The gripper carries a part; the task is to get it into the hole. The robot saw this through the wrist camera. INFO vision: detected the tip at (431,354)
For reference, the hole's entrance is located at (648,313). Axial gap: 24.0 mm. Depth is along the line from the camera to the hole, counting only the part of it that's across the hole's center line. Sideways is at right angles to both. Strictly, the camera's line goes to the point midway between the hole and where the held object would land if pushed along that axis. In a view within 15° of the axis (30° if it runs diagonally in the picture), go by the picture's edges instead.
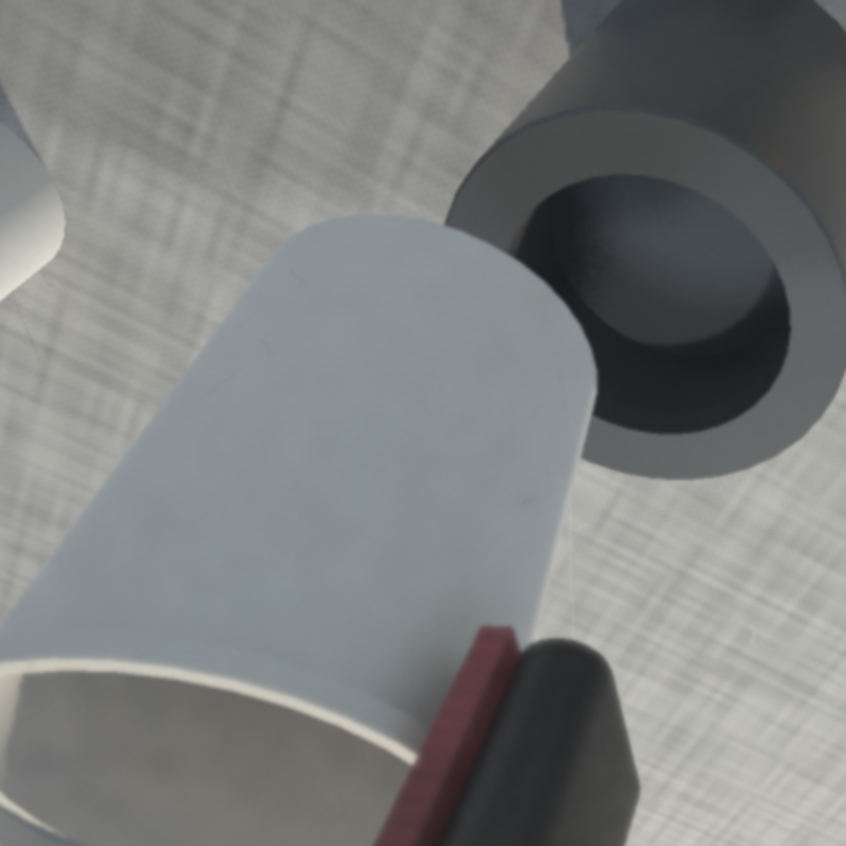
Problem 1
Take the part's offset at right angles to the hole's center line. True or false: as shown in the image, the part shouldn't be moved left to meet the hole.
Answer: True

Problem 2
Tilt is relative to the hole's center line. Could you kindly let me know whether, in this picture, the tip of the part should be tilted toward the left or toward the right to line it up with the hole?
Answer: The tip should be tilted toward the right.

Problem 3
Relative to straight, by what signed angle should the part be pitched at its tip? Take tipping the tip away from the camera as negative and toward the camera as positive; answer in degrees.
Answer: -8°

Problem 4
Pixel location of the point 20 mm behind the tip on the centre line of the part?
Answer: (356,519)

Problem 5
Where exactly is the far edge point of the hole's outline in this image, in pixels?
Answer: (586,411)

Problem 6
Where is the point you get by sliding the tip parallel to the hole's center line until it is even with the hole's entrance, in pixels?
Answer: (512,242)

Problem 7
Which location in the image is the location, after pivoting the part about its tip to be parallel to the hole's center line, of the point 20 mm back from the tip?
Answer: (338,482)
